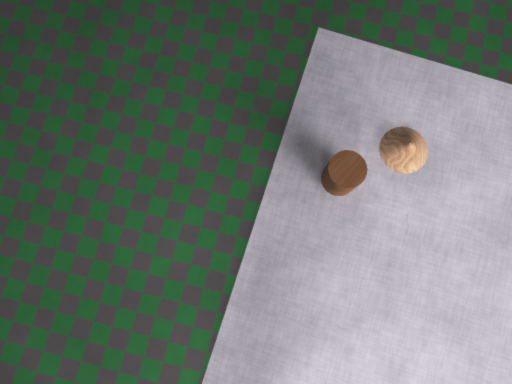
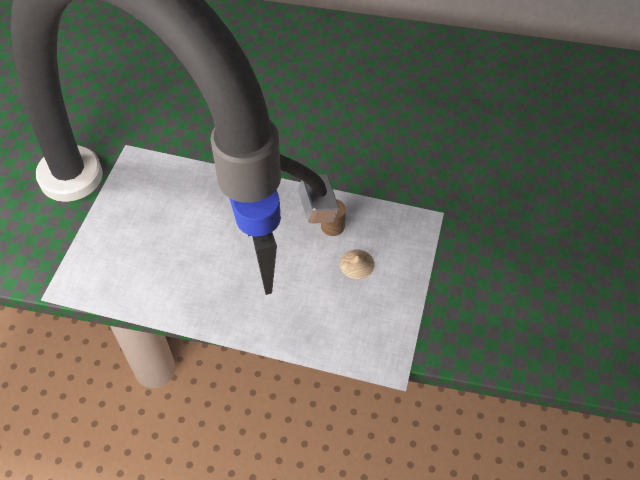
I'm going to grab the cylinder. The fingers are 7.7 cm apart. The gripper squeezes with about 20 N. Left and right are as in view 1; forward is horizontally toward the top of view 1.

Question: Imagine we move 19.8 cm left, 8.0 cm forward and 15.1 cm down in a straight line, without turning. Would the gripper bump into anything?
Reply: Yes.
